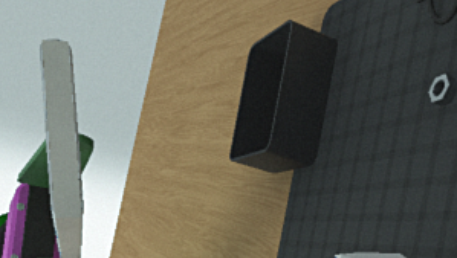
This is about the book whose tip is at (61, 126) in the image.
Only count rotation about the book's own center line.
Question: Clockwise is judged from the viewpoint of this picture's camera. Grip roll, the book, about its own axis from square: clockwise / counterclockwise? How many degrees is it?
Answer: Counterclockwise, 10°
